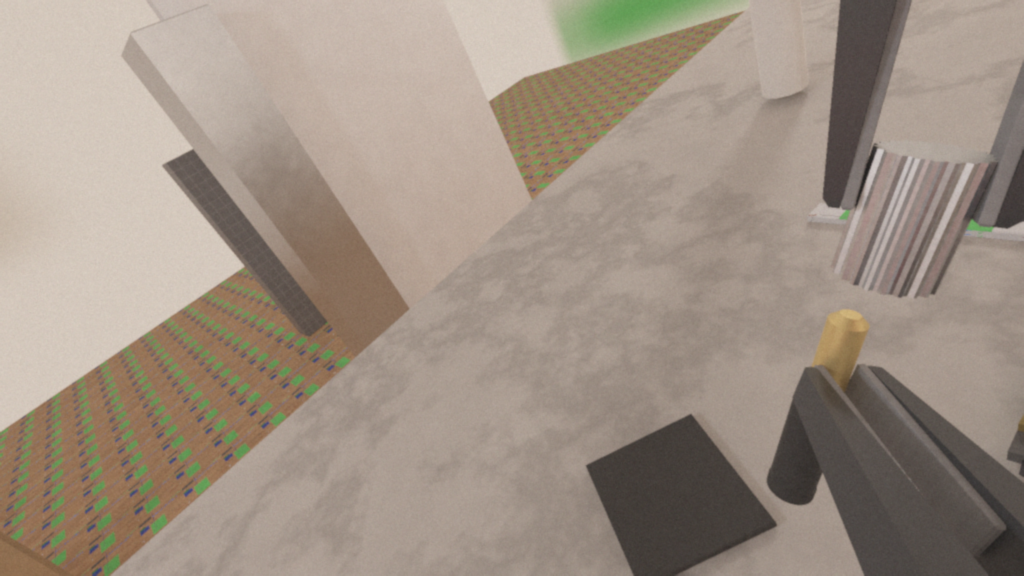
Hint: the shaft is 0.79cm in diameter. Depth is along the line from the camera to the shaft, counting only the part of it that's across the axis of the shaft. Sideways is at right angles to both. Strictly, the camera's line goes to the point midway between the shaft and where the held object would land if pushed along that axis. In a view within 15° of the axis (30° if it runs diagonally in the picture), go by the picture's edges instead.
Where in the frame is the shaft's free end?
(850, 314)
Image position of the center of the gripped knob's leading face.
(881, 276)
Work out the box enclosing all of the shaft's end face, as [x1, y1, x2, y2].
[839, 309, 861, 319]
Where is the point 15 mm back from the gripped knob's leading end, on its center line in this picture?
(915, 195)
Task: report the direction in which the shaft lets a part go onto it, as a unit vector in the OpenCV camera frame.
[0.04, 0.87, 0.49]
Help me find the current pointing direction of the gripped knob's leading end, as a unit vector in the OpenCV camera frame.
[-0.01, 0.88, 0.48]
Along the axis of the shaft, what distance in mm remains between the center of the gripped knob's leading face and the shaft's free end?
16.6 mm
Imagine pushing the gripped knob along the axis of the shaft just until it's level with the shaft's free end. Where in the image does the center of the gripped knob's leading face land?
(853, 351)
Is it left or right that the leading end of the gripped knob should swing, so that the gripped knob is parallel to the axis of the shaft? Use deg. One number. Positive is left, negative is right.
-1
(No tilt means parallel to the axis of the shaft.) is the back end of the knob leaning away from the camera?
yes
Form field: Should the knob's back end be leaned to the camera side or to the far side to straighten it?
The back end should be leaned 2° to the camera side.
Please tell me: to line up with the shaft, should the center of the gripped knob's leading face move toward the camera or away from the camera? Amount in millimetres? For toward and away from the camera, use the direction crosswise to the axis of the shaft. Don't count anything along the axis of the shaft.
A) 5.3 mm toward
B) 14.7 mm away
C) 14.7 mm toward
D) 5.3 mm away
B
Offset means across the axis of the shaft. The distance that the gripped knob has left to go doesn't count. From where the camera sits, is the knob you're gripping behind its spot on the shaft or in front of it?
In front
